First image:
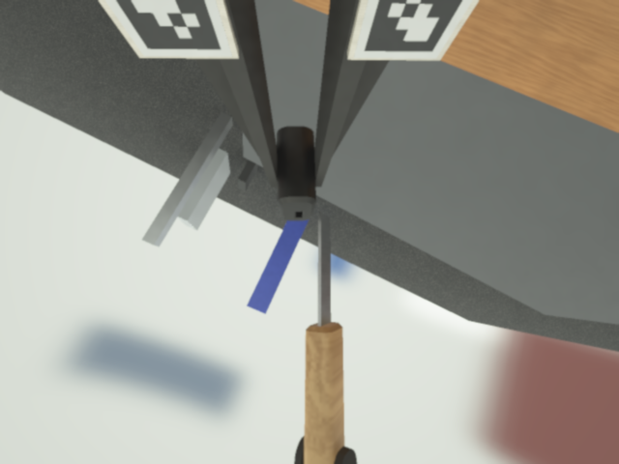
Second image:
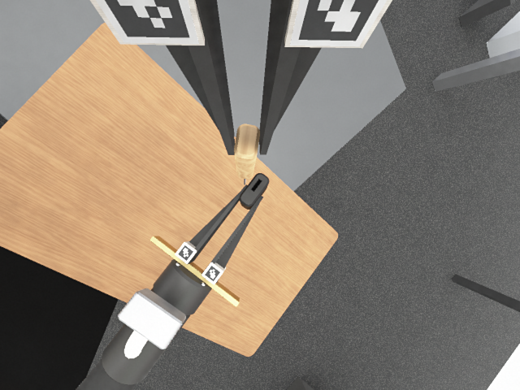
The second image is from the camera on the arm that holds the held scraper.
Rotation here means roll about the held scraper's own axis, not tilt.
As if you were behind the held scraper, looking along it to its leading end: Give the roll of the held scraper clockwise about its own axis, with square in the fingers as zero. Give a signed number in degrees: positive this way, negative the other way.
9.7
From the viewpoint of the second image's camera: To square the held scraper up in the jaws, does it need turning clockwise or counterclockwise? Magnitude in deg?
counterclockwise, 9.7°
